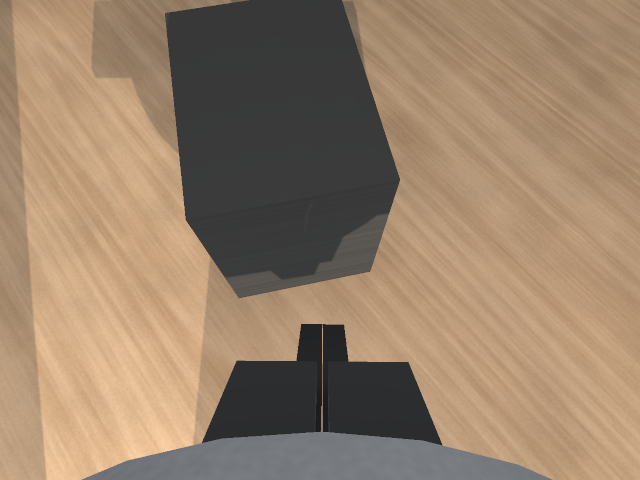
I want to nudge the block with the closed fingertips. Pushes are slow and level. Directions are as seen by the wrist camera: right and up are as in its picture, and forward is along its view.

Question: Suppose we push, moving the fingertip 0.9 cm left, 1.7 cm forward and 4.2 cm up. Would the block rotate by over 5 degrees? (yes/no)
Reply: no

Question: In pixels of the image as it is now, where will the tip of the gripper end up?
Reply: (294, 210)

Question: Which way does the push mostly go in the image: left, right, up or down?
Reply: up

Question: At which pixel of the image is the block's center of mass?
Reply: (282, 160)

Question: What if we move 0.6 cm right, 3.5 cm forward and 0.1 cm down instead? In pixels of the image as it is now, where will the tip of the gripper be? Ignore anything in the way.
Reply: (337, 332)
